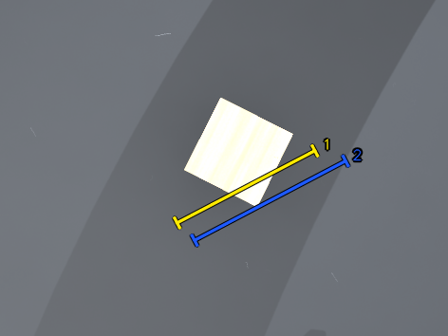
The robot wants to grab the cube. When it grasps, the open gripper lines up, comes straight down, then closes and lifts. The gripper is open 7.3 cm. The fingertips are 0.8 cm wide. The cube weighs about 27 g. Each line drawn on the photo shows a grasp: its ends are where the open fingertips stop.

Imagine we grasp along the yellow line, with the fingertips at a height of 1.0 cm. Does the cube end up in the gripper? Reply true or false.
false
